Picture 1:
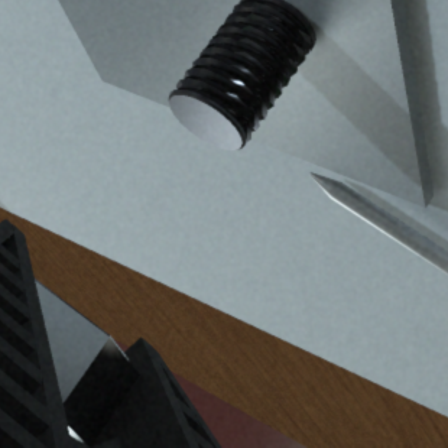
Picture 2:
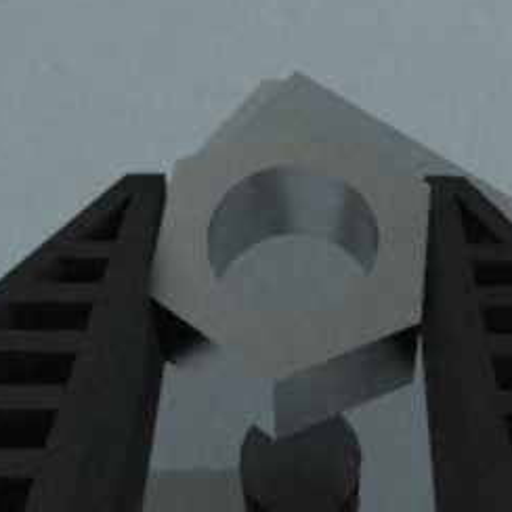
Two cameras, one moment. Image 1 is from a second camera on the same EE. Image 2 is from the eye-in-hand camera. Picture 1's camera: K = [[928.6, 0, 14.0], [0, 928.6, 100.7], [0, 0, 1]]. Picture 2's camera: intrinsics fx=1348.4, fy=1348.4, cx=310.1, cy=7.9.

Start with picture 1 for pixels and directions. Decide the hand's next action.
It's lined up and straight, so push it straight on.
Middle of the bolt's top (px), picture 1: [204, 123]
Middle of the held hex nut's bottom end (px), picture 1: [64, 316]
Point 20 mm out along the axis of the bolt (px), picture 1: [139, 213]
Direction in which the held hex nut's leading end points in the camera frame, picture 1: [0.60, -0.74, 0.29]
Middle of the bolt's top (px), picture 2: [300, 455]
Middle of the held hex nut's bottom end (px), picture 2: [294, 303]
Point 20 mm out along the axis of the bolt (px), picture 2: [297, 390]
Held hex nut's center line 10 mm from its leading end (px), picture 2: [293, 256]
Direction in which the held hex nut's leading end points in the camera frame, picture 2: [0.00, 0.64, 0.77]
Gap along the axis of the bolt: 41.0 mm
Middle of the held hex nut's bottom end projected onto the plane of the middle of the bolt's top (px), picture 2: [300, 454]
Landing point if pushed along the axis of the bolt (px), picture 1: [204, 123]
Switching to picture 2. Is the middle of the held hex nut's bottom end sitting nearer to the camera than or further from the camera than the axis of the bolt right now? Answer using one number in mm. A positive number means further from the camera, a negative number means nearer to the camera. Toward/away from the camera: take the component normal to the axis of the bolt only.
0.2
